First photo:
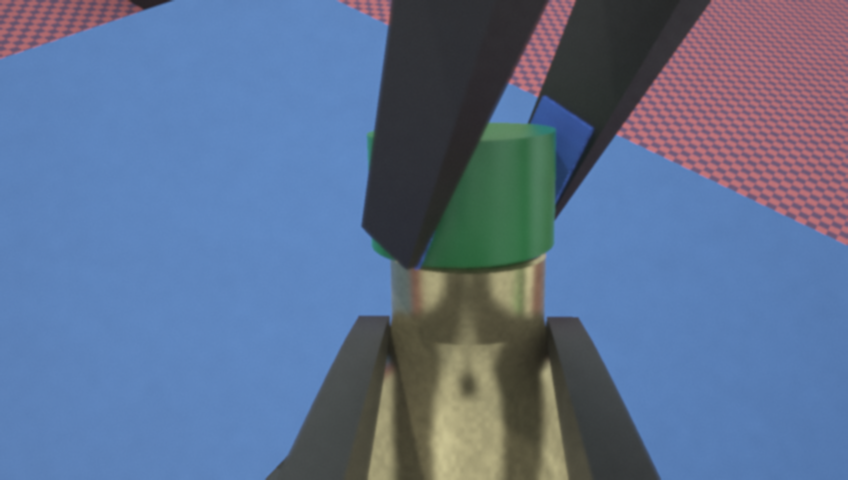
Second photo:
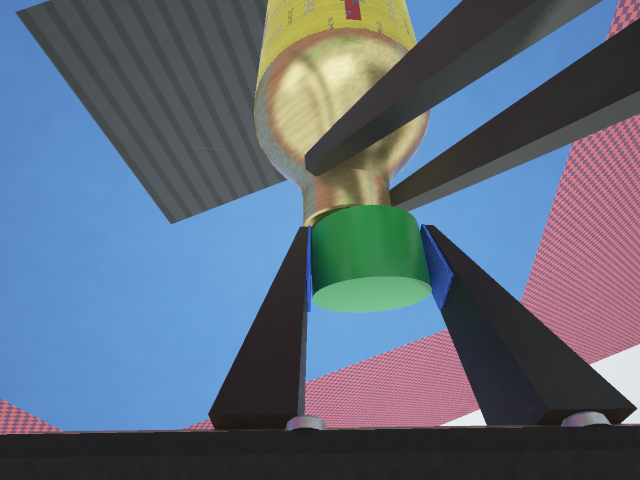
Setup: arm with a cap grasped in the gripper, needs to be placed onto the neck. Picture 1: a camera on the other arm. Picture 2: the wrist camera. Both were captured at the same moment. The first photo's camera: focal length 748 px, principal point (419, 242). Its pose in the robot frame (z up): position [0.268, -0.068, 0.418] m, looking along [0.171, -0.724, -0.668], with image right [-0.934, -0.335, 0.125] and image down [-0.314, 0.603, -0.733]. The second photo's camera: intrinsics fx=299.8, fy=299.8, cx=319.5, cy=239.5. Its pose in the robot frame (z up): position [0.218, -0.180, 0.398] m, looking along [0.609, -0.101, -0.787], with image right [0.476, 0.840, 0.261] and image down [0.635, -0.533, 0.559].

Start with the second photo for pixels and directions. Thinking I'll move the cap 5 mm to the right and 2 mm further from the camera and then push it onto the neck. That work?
No. That move goes the wrong way. Move the cap 5 mm to the left and 2 mm further from the camera. Then push it straight on.
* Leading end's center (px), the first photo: (462, 243)
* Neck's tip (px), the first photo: (467, 249)
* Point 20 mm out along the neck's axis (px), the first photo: (467, 151)
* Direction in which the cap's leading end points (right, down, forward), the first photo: [0.03, 0.97, 0.24]
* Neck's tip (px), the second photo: (347, 231)
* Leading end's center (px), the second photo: (363, 234)
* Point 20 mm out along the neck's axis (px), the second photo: (351, 286)
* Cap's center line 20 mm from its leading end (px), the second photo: (370, 291)
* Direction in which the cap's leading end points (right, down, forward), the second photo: [-0.03, -0.88, 0.47]
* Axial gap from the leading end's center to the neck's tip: 3 mm
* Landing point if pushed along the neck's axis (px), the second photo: (363, 227)
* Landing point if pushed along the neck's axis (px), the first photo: (462, 256)
